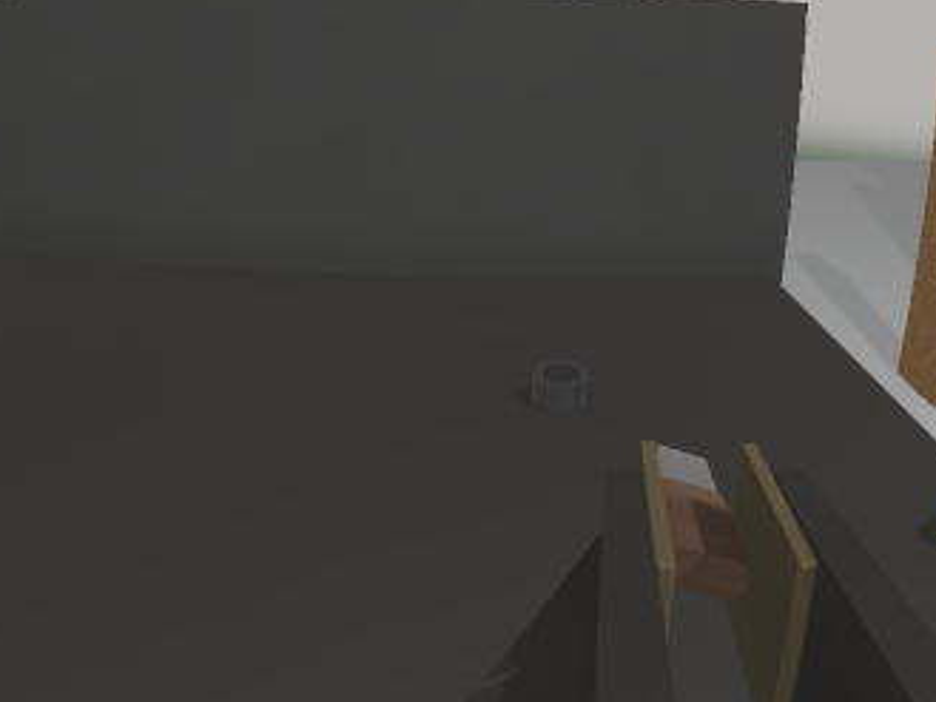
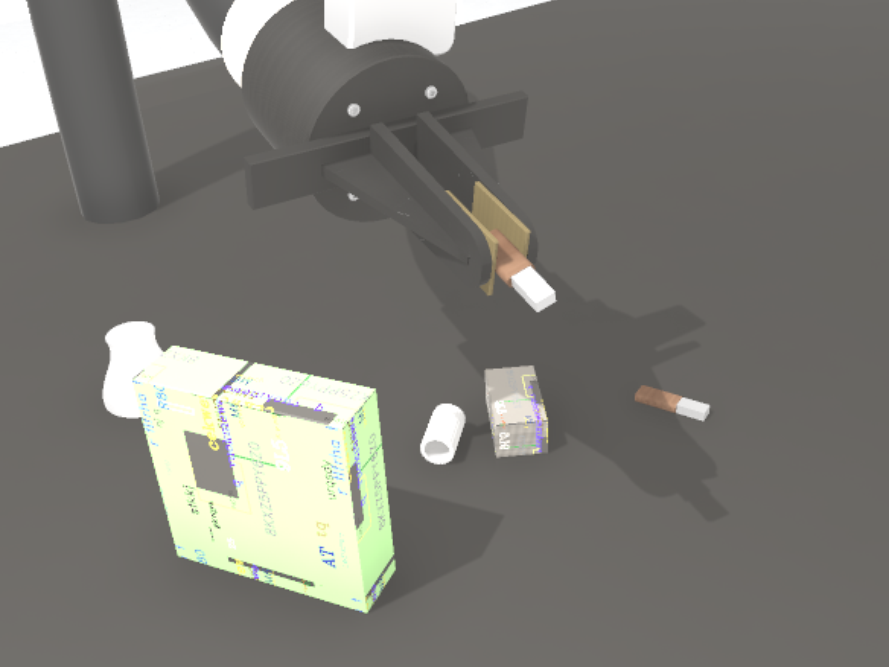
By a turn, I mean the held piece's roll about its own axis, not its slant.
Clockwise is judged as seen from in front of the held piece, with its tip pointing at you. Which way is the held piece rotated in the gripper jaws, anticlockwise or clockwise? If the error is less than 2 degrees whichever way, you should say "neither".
anticlockwise
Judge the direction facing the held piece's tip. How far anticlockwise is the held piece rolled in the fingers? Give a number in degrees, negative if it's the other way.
16
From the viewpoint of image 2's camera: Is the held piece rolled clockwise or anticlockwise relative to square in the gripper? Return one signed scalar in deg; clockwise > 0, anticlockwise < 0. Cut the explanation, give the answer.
-16
